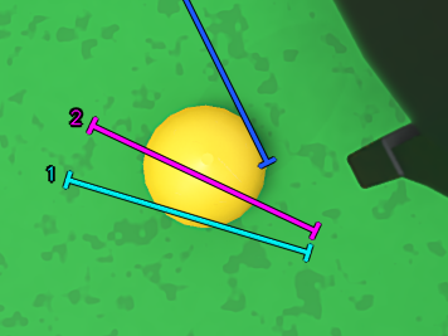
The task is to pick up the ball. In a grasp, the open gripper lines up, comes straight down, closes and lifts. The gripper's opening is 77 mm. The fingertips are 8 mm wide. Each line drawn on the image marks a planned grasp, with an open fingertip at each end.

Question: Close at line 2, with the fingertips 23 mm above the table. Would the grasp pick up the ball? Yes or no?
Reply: Yes
